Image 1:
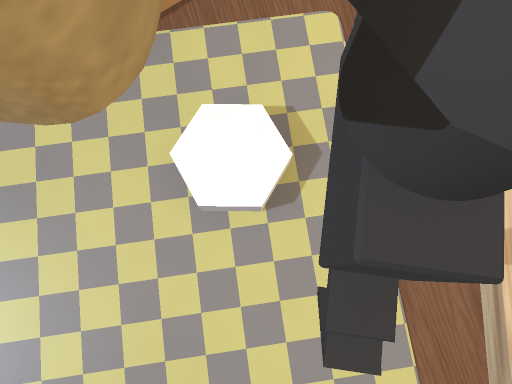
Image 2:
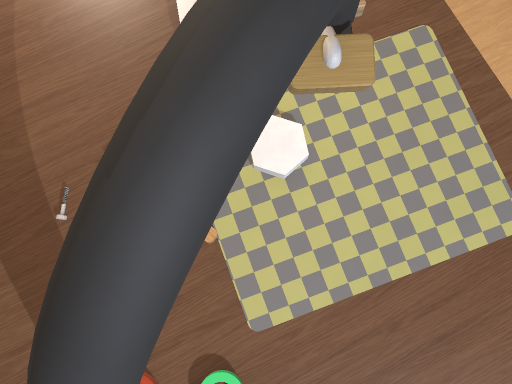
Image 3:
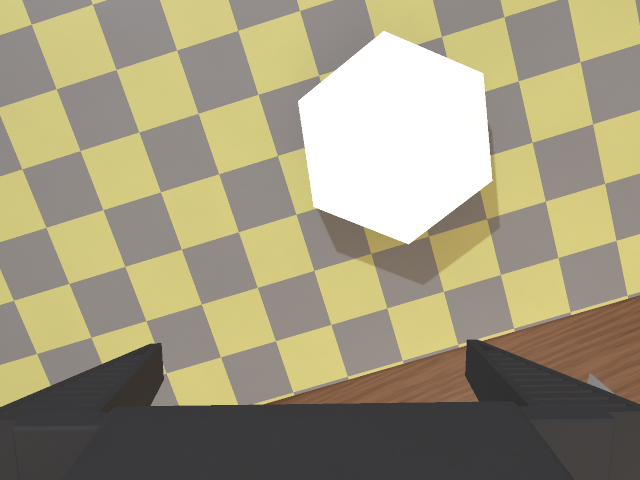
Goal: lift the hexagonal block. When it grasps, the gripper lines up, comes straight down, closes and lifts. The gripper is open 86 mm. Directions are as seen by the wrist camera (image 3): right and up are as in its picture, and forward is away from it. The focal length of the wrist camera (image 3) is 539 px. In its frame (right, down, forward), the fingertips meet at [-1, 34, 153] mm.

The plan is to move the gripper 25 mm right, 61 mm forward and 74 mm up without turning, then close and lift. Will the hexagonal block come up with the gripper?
Yes.

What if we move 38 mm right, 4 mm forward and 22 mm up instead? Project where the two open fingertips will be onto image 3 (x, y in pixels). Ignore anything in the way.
[296, 283] and [590, 280]

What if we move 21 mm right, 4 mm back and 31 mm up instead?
[233, 254] and [545, 250]
